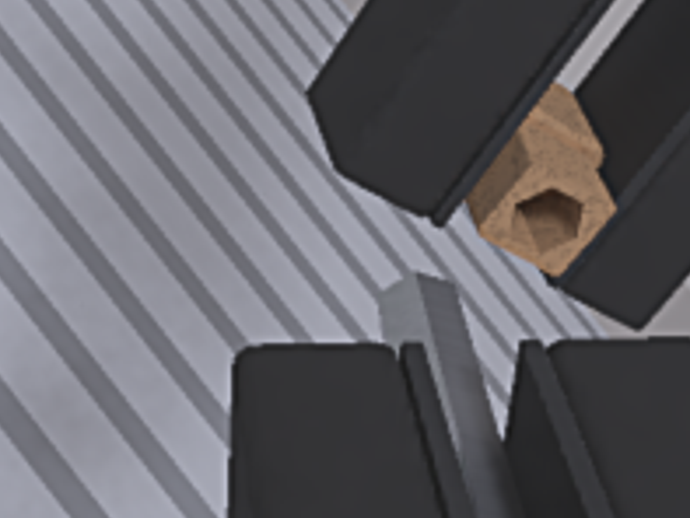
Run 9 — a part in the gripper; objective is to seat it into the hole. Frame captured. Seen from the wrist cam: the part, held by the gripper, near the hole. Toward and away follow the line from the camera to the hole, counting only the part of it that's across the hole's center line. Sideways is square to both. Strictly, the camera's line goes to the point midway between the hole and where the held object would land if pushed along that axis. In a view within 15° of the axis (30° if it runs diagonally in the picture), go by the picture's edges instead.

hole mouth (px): (546, 221)
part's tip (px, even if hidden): (416, 303)
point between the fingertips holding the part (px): (453, 458)
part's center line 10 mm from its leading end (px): (435, 375)
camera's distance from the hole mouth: 16.1 cm
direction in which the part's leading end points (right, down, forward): [0.02, -0.60, 0.80]
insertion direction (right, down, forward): [0.01, -0.59, 0.81]
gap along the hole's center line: 24.3 mm
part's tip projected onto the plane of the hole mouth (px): (375, 163)
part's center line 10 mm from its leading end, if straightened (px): (437, 373)
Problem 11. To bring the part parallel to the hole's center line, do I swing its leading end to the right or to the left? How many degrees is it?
1 degree left
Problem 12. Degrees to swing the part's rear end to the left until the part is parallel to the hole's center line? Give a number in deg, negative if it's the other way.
-1
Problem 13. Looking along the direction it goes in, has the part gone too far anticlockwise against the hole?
Yes
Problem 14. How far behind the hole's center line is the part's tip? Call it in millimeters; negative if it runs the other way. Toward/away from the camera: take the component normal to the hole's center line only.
-13.3
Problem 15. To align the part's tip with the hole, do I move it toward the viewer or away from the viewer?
away
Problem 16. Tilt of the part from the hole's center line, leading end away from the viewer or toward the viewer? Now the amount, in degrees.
1 degree toward
